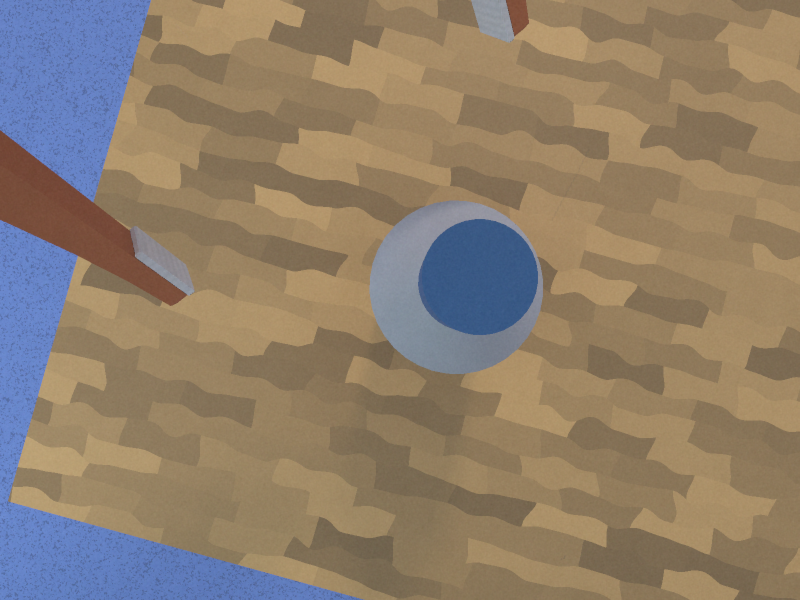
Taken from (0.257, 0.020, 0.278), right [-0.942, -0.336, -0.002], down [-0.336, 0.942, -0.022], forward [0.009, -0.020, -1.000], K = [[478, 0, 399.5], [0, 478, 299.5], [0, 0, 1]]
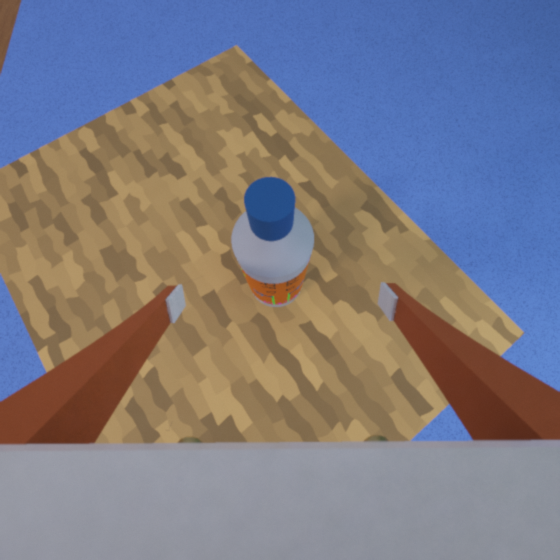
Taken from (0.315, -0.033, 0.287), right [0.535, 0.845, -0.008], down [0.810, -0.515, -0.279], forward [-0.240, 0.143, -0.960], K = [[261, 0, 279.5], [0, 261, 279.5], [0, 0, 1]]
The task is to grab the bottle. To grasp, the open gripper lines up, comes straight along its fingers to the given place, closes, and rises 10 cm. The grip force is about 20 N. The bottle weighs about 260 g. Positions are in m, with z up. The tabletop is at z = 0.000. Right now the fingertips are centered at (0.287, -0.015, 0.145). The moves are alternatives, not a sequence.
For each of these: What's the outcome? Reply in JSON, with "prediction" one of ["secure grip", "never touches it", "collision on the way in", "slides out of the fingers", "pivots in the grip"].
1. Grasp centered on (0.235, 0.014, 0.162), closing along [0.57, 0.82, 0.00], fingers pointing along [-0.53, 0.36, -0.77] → {"prediction": "secure grip"}
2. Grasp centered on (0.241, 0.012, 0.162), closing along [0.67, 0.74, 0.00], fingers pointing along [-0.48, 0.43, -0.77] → {"prediction": "secure grip"}
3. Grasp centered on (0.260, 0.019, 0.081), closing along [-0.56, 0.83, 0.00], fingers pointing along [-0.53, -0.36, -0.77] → {"prediction": "slides out of the fingers"}
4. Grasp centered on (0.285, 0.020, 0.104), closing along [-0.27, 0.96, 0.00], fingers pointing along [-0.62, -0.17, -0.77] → {"prediction": "never touches it"}
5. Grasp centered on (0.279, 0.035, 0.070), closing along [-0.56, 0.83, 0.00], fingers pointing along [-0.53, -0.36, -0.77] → {"prediction": "never touches it"}
